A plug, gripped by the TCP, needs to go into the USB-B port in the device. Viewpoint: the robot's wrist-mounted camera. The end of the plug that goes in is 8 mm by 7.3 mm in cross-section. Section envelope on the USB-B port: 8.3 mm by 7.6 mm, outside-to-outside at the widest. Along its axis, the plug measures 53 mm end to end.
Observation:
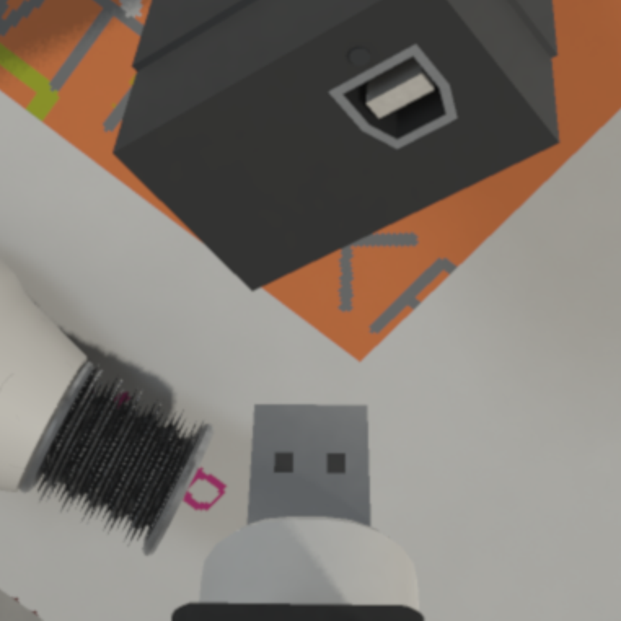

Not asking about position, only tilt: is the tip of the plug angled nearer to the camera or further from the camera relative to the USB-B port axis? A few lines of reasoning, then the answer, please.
Tip at (311, 438)
10 mm back along its center line: (309, 549)
If it were straight, that would be at (299, 556)
The difference has a component of 6.5 px nearer to the camera
At about 8.93 px/mm, that's 6.5 / 8.93 = 0.7 mm
Its back end leans asin(0.7 / 10) = 4° that way, so its tip points further from the camera
So: further
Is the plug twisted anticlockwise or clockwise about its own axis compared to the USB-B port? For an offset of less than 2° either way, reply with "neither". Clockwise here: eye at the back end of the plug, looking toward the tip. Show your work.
Across its tip, its midline runs from (255, 437) to (366, 438)
Matched to the USB-B port, that would run from (267, 460) to (356, 415)
So it's rolled about 36° clockwise
So: clockwise
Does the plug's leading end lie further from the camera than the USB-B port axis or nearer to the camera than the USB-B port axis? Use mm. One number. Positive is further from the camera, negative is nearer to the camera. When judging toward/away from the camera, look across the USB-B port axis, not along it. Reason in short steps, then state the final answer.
Tip at (311, 438), USB-B port at (399, 101)
Gap along the axis ≈ 43.2 mm
Pushed straight in, it lands at (346, 84)
Its miss has a component of 13.3 px nearer to the camera
Scale that way ≈ 8.31 px/mm
Offset = 13.3 / 8.31 = 1.6 mm
So: -1.6
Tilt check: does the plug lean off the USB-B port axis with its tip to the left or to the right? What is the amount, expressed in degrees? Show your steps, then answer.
Tip at (311, 438)
10 mm back along its center line: (309, 549)
If it were straight, that would be at (299, 556)
The difference has a component of 9.7 px to the right
At about 15.01 px/mm, that's 9.7 / 15.01 = 0.6 mm
Its back end leans asin(0.6 / 10) = 3° that way, so its tip points to the left
So: 3° left
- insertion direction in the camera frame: [0.09, -0.62, 0.78]
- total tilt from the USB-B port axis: 6°
